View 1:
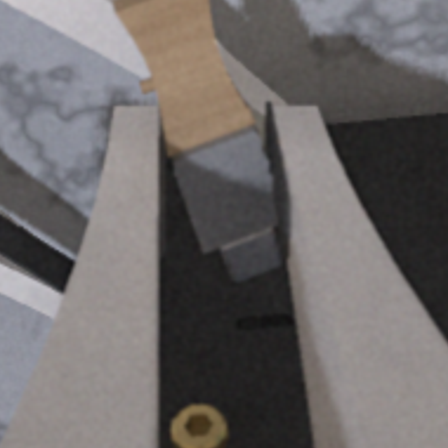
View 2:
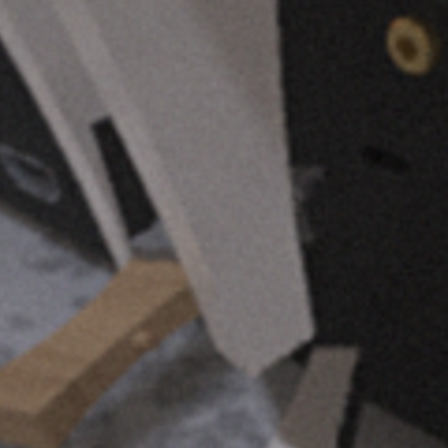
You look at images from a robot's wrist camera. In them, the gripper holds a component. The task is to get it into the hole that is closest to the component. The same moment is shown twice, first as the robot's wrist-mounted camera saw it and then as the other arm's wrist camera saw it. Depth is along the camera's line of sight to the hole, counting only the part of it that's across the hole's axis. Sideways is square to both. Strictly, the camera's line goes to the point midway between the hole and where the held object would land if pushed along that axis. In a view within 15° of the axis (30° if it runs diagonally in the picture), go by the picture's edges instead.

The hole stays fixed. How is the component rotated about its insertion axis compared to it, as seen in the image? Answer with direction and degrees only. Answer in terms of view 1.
counterclockwise 8 degrees
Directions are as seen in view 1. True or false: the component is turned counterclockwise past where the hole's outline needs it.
True
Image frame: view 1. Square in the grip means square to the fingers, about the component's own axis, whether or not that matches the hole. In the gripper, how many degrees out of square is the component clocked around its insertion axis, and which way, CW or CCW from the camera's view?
8° CCW
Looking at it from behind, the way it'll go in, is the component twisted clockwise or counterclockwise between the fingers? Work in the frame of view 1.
counterclockwise
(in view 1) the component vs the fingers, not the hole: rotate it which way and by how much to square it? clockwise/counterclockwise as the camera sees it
clockwise, 8°
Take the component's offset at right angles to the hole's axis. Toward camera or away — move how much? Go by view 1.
4.6 mm away from the camera.
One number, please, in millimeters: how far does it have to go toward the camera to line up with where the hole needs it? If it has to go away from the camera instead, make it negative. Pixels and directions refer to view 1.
-4.6 mm
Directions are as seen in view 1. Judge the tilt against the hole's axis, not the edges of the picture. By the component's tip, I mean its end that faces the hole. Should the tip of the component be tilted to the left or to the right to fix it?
The tip should be tilted to the left.
